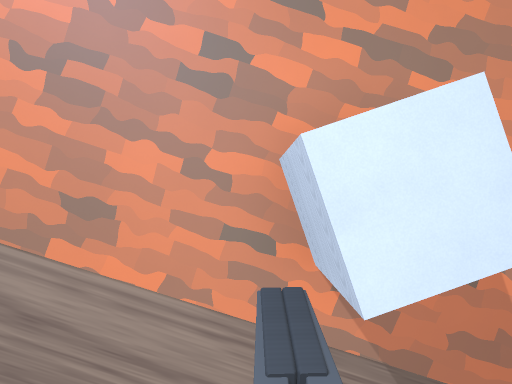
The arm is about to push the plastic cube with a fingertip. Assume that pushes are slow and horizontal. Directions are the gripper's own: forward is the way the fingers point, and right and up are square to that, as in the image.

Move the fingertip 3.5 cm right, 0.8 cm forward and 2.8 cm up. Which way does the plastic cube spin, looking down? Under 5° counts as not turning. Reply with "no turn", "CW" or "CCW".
no turn

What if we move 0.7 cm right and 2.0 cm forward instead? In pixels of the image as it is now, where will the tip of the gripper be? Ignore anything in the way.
[292, 274]

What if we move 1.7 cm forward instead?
[276, 279]
